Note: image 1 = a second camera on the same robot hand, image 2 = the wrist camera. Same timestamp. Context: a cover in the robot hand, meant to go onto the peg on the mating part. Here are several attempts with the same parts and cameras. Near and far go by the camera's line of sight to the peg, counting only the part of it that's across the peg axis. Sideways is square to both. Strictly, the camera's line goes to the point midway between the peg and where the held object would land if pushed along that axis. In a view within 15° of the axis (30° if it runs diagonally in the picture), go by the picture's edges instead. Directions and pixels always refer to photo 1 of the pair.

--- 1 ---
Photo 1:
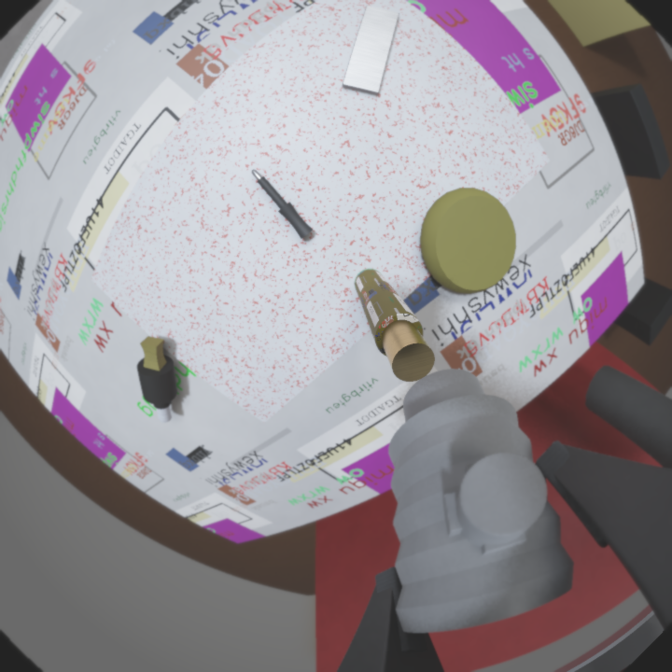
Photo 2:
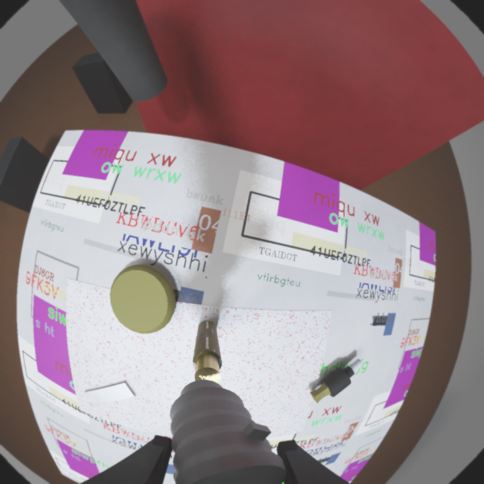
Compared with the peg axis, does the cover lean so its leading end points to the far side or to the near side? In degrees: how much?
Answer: near side, 3.1°
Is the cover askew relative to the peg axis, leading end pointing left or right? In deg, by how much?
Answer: right, 8.3°
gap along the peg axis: 26 mm

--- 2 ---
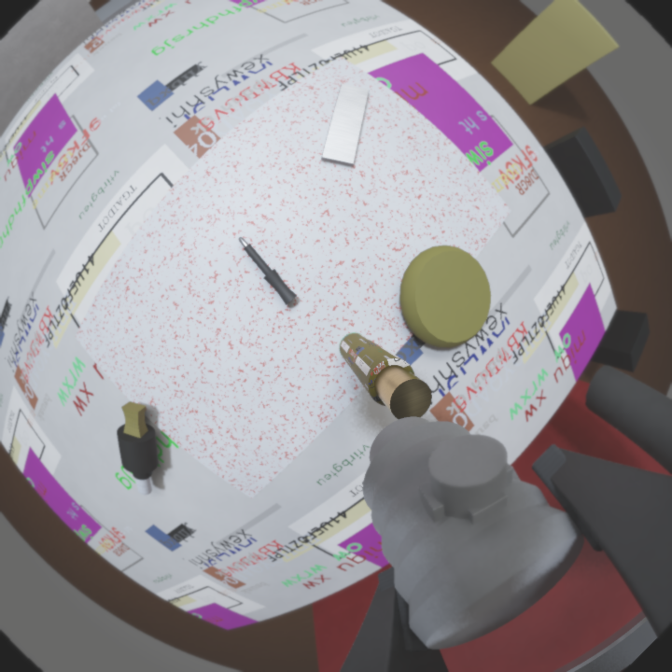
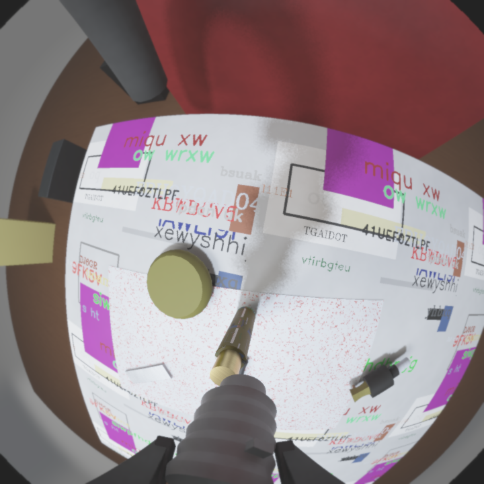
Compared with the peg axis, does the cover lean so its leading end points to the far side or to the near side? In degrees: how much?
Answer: 0.0°
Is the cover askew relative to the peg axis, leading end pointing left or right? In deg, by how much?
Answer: 0.0°
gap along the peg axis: 15 mm

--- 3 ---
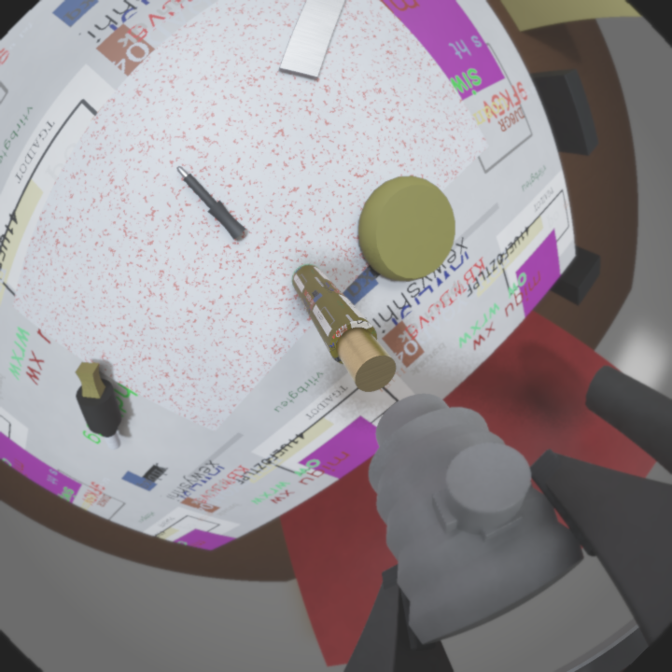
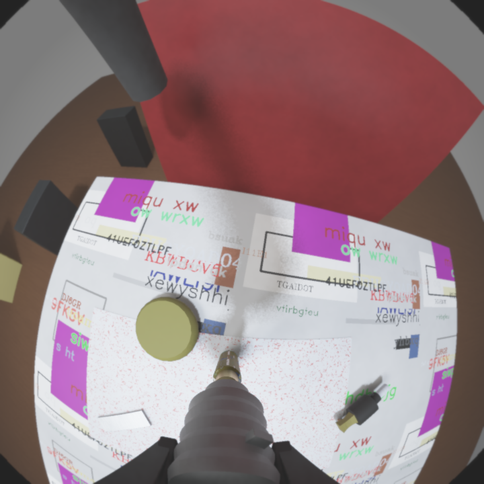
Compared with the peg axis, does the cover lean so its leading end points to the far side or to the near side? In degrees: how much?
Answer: far side, 15.1°
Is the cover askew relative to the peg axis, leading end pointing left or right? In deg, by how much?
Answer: right, 4.4°
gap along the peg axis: 27 mm

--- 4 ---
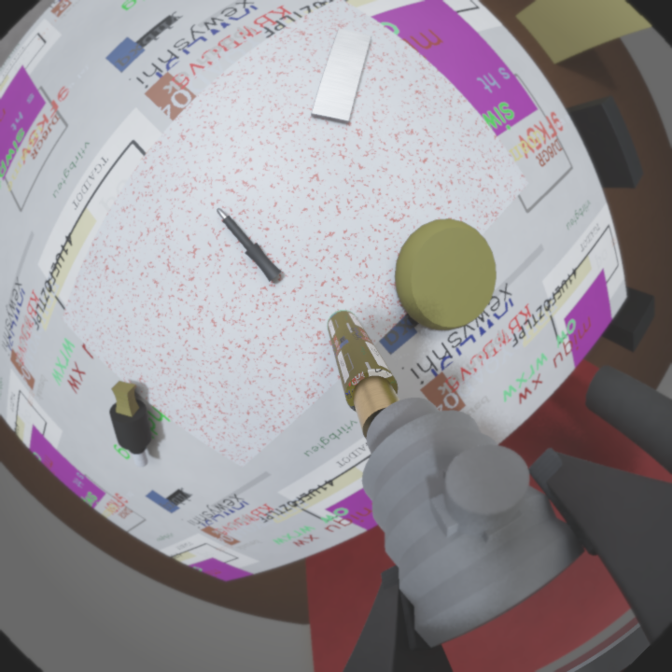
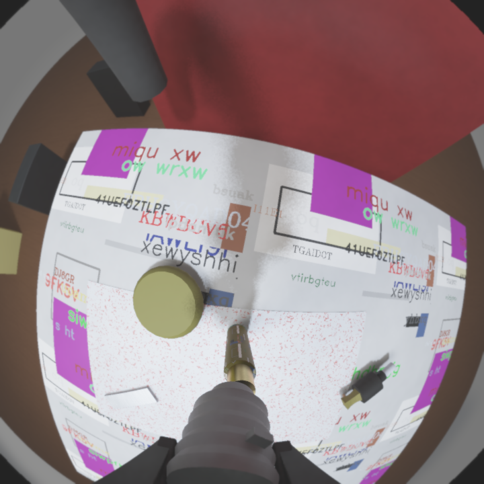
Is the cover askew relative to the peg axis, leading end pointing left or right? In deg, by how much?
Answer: left, 4.2°
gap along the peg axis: 8 mm

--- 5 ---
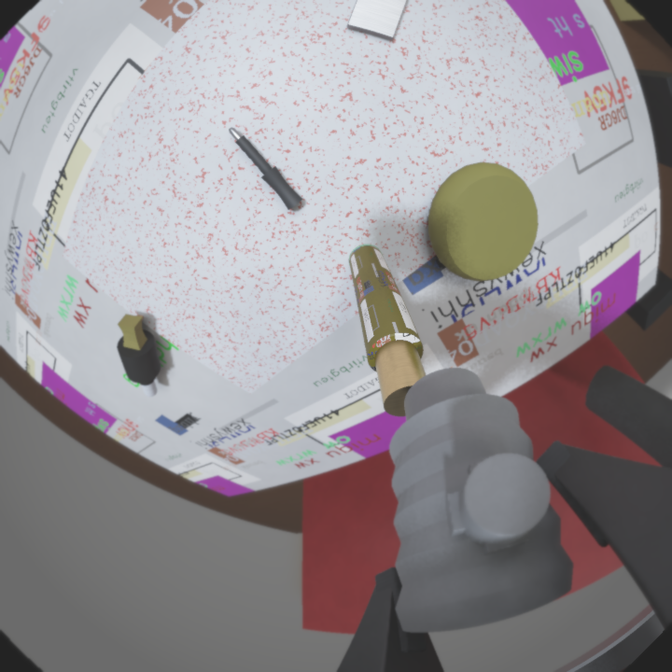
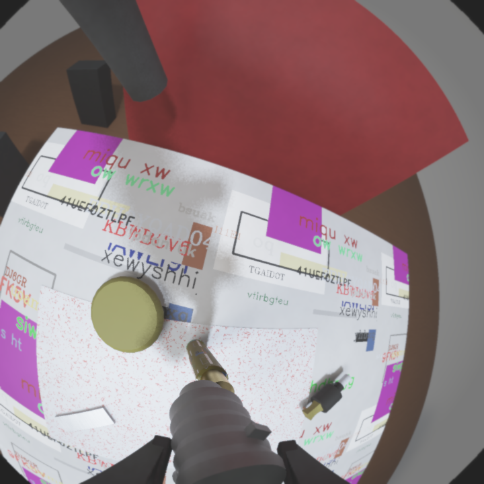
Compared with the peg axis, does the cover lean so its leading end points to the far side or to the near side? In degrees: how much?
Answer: far side, 7.3°
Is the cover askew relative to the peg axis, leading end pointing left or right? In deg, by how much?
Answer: right, 3.0°
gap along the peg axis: 6 mm

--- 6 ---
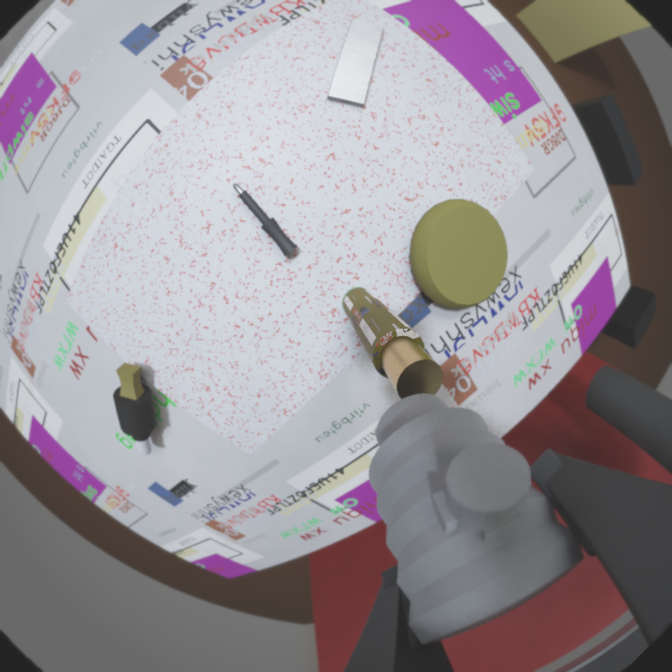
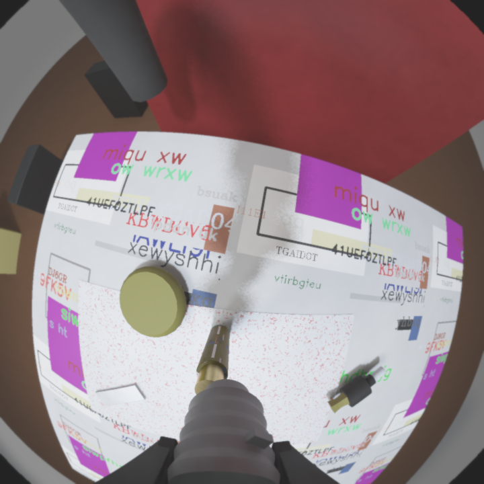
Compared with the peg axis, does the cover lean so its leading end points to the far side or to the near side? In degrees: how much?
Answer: 0.0°
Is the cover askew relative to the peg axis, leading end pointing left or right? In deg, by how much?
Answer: 0.0°
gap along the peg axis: 10 mm
